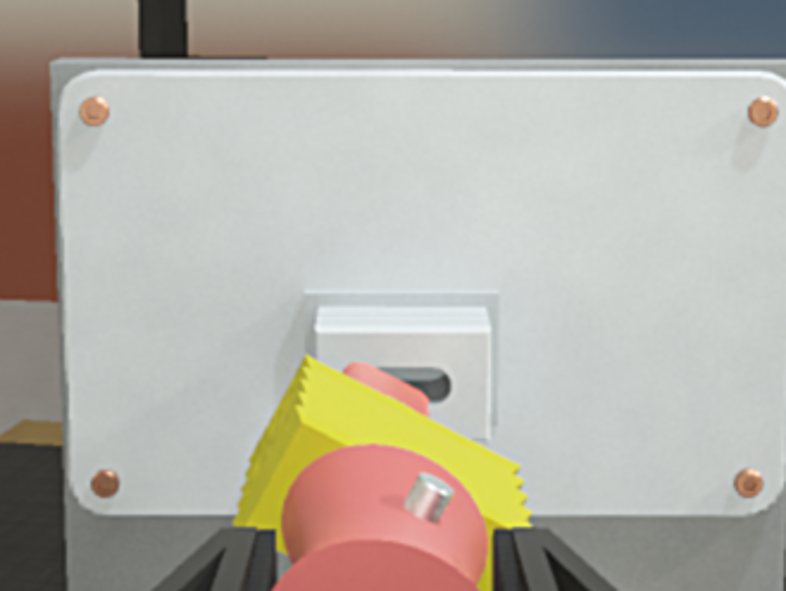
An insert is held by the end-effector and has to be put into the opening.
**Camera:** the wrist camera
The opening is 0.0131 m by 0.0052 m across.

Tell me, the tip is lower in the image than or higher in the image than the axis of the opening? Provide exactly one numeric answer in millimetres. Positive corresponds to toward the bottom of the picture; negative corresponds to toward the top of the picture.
0
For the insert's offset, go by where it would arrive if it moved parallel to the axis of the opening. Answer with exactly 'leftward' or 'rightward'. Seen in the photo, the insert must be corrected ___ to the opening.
rightward
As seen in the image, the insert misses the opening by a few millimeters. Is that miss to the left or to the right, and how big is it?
To the left, 2 mm
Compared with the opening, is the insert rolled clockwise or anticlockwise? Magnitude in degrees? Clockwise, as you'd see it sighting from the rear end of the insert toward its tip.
clockwise, 28 degrees
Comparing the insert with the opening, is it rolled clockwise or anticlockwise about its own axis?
clockwise
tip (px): [384, 391]
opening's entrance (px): [403, 385]
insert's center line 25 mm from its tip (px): [384, 445]
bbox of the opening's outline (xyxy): [355, 367, 451, 404]
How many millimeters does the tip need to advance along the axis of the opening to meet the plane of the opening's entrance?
Unclear from nearly end-on: about 0 to 12 mm. A side view would settle it.
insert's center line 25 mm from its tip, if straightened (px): [384, 445]
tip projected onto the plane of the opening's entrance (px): [384, 384]
